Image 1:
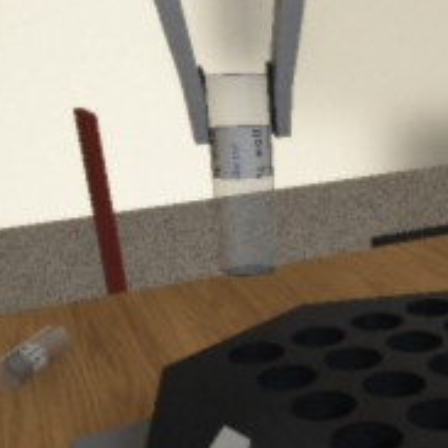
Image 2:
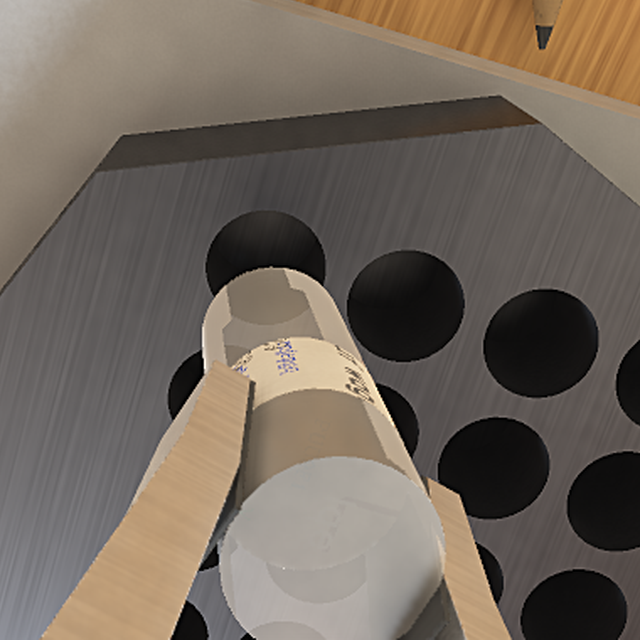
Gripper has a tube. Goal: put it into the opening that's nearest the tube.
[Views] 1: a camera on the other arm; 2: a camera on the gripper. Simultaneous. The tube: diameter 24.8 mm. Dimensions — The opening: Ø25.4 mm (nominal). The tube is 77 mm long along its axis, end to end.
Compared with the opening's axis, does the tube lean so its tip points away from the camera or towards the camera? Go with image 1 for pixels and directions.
towards

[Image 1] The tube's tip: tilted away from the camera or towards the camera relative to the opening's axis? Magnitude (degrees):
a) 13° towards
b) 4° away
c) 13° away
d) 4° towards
d

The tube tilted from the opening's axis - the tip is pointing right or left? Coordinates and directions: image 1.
left

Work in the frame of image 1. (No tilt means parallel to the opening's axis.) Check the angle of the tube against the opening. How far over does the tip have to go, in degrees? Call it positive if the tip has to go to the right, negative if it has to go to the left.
+2°
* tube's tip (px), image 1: (249, 270)
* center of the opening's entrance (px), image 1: (256, 352)
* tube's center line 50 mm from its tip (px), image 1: (241, 146)
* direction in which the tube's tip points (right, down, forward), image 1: [0.03, 0.94, 0.33]
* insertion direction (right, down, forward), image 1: [0.06, 0.92, 0.40]
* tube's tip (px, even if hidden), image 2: (271, 333)
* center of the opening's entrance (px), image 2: (266, 268)
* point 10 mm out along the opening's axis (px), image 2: (266, 283)
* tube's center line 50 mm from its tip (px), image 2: (305, 455)
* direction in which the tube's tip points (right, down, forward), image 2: [-0.12, -0.24, 0.96]
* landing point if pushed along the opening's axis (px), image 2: (270, 270)
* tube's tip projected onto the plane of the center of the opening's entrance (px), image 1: (258, 352)
